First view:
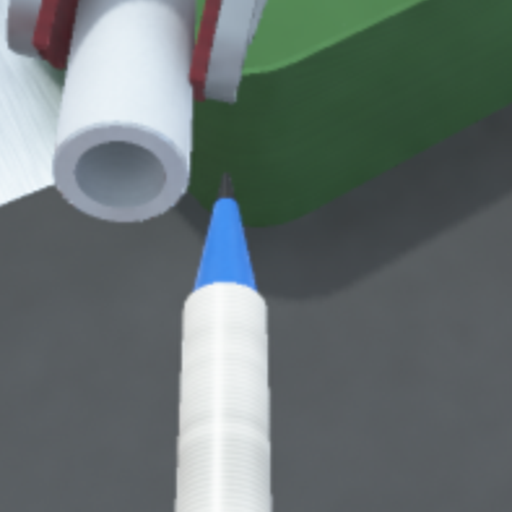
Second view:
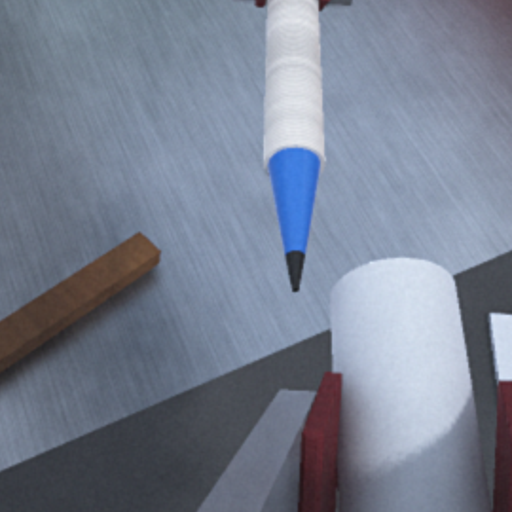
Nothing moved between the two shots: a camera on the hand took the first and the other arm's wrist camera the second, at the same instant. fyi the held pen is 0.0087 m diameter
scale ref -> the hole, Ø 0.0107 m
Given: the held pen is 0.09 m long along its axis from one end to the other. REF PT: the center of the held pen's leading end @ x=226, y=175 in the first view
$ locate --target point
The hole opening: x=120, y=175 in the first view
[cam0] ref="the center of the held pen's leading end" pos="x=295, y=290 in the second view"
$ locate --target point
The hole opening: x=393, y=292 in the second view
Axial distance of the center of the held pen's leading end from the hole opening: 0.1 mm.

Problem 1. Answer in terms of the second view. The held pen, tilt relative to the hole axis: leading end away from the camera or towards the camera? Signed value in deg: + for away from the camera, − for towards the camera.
0

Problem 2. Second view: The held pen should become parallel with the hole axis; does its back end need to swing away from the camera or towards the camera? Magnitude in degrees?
0°

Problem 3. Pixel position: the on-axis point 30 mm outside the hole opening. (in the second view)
x=375, y=122

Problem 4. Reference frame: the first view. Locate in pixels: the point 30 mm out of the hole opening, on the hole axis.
x=99, y=382

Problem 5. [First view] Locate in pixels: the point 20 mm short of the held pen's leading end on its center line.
x=225, y=305

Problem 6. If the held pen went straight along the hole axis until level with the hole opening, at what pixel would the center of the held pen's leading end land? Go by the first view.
x=226, y=174

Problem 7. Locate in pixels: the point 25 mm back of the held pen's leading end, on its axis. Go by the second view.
x=294, y=142

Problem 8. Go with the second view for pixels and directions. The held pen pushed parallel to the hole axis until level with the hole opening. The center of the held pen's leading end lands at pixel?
x=295, y=291

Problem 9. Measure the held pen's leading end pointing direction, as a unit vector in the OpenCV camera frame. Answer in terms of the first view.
[-0.02, -0.69, 0.72]

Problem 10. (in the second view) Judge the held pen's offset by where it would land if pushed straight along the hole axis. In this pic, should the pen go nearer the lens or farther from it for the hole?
Farther
